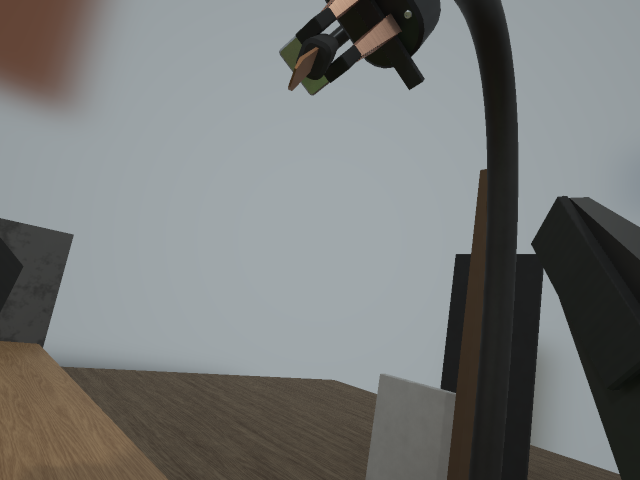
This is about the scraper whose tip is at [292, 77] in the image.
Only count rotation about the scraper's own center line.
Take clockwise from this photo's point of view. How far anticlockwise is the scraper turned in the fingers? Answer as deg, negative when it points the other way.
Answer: 30

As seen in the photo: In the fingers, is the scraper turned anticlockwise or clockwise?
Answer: Anticlockwise

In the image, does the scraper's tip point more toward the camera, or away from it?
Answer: Toward

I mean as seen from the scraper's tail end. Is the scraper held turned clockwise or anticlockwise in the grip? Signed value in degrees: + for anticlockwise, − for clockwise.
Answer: -30

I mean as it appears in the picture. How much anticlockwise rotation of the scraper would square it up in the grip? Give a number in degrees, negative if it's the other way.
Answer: -30
